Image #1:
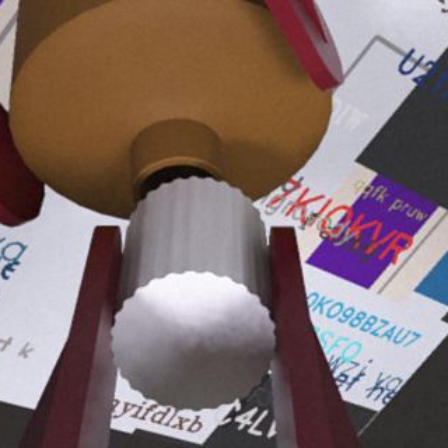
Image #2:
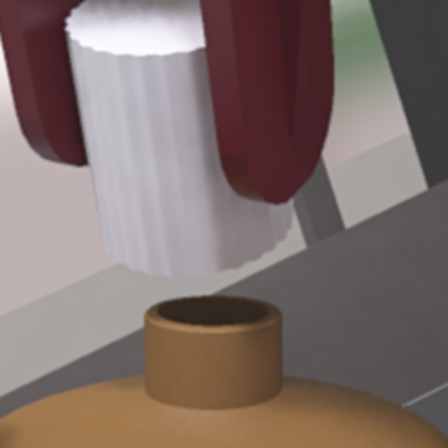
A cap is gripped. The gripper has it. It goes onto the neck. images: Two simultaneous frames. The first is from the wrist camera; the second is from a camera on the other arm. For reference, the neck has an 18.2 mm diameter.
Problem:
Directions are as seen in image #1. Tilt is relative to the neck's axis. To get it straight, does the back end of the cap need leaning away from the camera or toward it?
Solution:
Away from the camera

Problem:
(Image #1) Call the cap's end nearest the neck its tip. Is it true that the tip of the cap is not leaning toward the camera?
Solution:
Yes

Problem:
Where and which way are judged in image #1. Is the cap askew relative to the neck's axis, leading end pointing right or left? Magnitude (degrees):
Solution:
right, 4°

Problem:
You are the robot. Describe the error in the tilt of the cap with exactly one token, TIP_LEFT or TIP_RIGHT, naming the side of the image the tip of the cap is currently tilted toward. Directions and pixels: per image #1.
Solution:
TIP_RIGHT
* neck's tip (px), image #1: (178, 191)
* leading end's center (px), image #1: (196, 239)
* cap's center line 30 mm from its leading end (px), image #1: (193, 342)
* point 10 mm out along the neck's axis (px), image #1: (182, 233)
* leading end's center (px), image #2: (197, 222)
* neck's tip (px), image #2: (213, 311)
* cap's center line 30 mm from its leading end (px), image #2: (170, 12)
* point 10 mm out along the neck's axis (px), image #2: (213, 236)
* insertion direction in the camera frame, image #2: [-0.01, 0.99, 0.10]
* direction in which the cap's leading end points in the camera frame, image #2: [0.09, 0.89, 0.45]
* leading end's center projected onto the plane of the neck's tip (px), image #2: (197, 308)
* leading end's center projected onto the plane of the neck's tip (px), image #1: (191, 190)

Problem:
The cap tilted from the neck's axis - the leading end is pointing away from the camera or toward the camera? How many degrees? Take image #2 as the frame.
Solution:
away, 21°

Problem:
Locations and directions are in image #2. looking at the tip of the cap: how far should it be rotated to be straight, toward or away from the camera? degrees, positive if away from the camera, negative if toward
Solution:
-21°
